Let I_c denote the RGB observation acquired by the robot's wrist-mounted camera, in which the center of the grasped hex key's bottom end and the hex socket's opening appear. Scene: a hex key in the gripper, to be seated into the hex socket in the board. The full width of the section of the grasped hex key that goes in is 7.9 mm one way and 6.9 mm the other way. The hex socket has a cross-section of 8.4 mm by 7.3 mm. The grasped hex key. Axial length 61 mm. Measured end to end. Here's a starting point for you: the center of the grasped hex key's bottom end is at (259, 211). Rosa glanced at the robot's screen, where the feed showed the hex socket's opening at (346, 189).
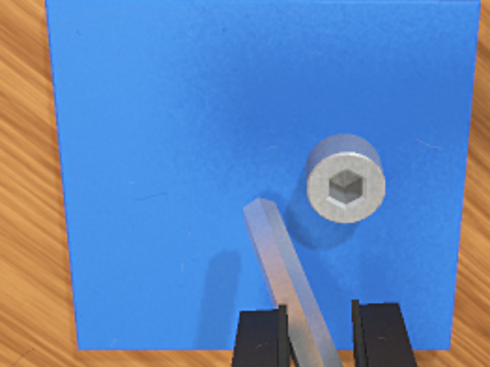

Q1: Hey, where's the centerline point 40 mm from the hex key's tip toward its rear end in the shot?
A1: (309, 342)
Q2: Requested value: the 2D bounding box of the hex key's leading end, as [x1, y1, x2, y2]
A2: [244, 198, 273, 223]
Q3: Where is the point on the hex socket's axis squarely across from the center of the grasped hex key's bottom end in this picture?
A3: (348, 205)
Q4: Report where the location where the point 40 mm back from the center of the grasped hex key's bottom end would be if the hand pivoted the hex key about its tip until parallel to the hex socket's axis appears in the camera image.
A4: (252, 323)
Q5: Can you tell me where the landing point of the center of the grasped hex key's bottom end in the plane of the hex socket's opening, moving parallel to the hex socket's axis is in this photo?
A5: (260, 194)
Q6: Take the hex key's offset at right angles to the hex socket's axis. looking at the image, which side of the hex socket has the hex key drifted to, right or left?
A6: left
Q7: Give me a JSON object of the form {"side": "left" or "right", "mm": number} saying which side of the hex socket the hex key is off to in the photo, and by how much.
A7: {"side": "left", "mm": 19}
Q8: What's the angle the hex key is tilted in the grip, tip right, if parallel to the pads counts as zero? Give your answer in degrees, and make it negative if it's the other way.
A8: -13.5
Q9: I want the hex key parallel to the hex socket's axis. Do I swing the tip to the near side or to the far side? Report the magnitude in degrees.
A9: Far side, 8.2 degrees
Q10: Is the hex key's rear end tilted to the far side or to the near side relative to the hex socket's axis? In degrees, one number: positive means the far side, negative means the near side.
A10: +8.2
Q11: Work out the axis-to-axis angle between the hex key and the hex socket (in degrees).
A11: 15.9 degrees
